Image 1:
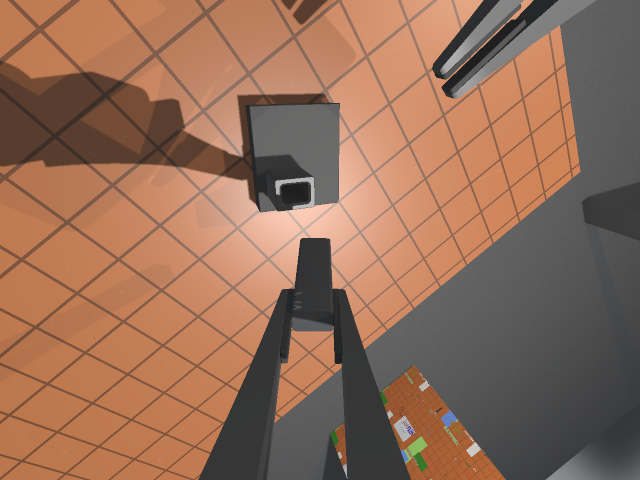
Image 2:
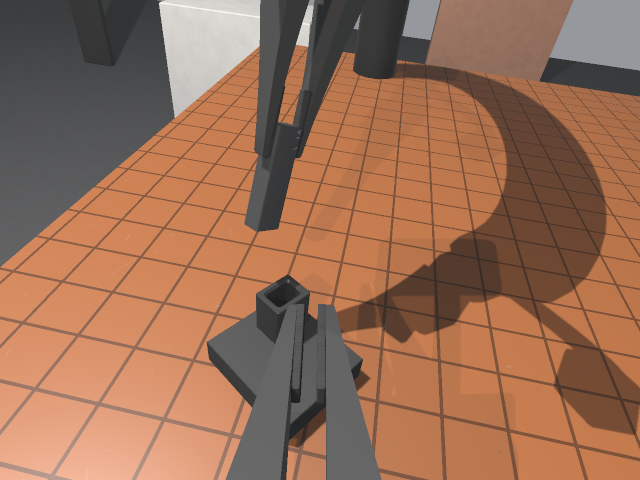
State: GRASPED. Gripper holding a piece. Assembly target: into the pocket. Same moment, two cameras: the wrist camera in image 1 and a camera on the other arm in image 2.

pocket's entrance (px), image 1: (295, 194)
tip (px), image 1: (315, 247)
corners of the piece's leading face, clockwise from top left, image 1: (300, 237), (330, 238), (330, 255), (300, 255)
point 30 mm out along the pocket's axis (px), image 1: (311, 210)
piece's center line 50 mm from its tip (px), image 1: (312, 315)
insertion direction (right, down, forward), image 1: [-0.33, -0.40, 0.86]
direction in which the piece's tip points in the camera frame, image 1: [0.01, -0.51, 0.86]
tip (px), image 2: (261, 226)
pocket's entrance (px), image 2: (283, 292)
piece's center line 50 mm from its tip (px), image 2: (282, 131)
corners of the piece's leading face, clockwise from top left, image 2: (242, 223), (265, 221), (279, 229), (256, 232)
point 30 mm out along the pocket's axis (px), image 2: (285, 252)
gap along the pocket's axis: 35 mm
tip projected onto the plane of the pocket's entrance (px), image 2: (261, 274)
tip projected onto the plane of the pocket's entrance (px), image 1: (297, 223)
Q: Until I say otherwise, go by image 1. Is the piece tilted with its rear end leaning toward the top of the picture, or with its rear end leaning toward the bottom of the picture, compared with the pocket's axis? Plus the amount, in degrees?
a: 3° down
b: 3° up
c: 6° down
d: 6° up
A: c
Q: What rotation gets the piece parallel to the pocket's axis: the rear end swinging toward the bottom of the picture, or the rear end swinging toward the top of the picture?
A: up
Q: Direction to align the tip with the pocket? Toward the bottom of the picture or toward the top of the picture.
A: up
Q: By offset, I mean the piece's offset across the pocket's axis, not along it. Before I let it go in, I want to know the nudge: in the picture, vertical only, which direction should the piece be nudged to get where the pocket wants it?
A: Up
